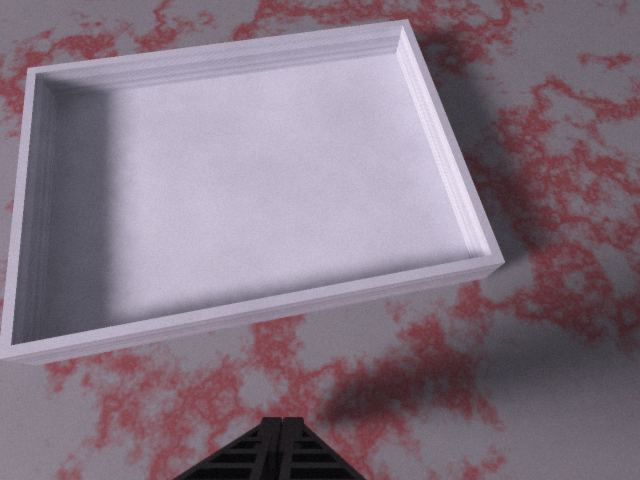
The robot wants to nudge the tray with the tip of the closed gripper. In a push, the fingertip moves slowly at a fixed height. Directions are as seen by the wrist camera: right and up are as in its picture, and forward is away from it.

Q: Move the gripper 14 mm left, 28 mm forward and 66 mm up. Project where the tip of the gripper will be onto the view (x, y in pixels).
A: [255, 242]

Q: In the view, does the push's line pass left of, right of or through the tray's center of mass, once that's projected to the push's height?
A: Through it

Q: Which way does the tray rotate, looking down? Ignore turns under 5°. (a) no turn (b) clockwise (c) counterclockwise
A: a

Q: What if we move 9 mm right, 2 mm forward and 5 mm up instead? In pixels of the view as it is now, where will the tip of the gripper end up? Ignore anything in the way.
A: [308, 416]
